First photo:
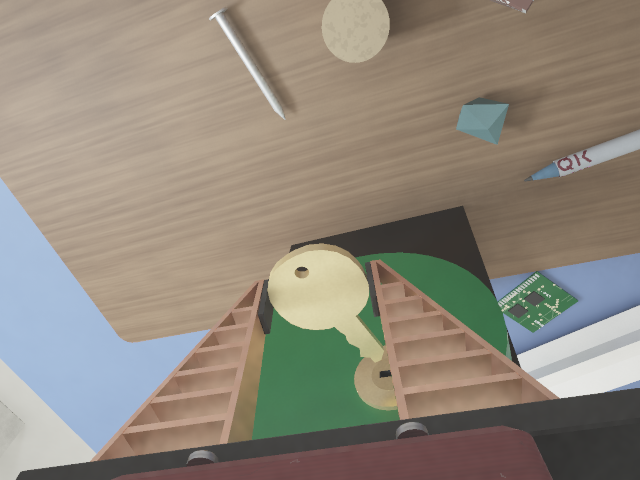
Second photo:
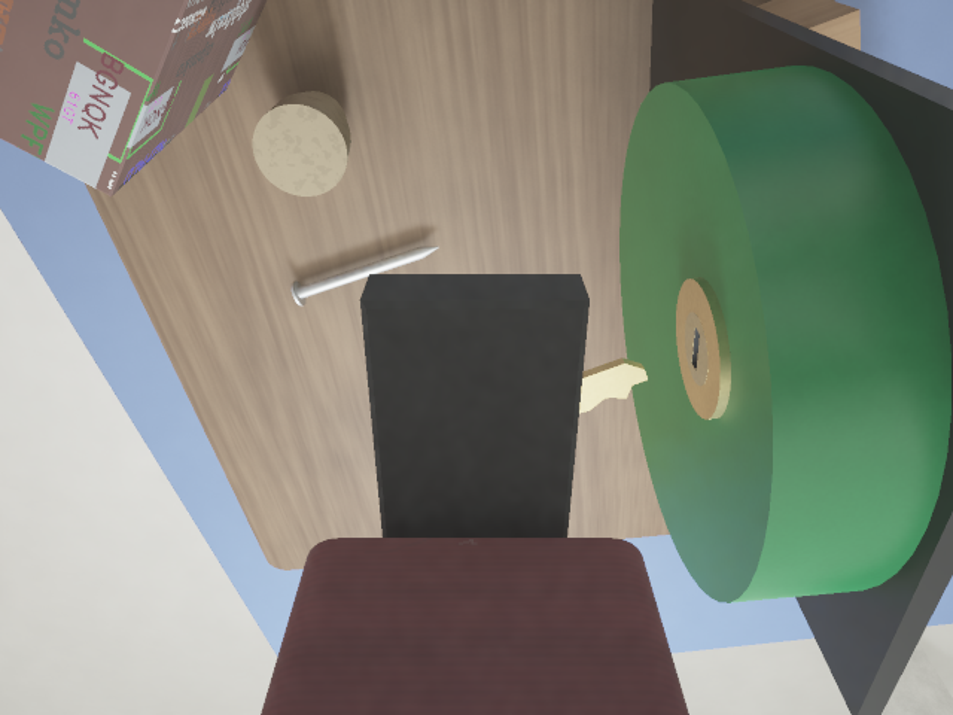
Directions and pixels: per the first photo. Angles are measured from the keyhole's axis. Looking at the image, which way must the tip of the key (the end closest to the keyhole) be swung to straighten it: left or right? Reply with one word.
left
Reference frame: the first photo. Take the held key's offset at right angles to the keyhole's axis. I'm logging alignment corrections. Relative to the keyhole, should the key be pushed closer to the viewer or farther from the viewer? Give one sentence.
It should be pushed farther from the viewer.
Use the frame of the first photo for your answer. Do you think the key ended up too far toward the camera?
Yes
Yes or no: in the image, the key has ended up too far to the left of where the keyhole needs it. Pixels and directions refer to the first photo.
Yes
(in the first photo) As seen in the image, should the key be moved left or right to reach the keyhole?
Right
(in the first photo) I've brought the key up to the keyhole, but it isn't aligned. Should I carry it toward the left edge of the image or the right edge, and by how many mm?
The right edge, 3 mm
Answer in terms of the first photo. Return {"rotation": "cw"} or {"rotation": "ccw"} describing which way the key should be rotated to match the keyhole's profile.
{"rotation": "cw"}
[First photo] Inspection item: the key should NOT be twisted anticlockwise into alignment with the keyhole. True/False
True
